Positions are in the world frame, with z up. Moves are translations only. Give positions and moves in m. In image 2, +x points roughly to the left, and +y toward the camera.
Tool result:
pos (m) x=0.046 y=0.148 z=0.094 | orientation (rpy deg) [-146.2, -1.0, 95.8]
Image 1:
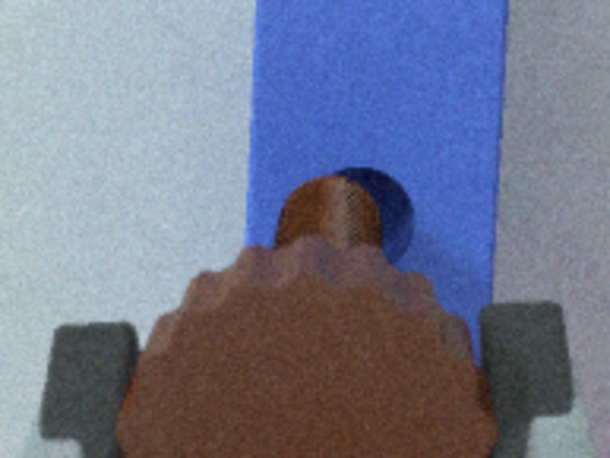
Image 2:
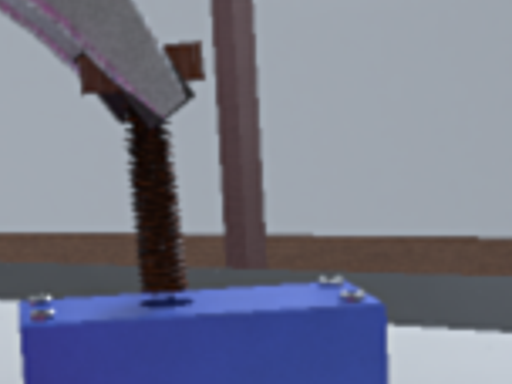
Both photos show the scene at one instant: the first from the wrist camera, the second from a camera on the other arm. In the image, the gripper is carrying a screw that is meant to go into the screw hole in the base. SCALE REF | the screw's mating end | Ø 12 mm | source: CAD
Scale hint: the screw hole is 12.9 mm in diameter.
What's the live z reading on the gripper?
0.094 m
